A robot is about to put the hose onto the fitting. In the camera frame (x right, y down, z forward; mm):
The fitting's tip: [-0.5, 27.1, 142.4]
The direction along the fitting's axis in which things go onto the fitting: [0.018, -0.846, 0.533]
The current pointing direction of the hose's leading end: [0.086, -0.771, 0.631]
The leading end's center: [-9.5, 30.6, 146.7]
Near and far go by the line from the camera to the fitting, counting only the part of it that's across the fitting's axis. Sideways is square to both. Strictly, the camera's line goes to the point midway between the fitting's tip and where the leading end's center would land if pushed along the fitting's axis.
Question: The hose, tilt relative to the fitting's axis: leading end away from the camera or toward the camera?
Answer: away

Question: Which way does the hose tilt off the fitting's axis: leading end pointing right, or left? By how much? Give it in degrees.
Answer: right, 4.2°

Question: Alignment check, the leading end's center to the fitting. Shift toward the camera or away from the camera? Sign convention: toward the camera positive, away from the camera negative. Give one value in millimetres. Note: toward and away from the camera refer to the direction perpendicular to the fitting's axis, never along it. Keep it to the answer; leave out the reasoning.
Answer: +5.9

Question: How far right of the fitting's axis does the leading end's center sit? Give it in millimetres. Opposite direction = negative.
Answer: -8.7
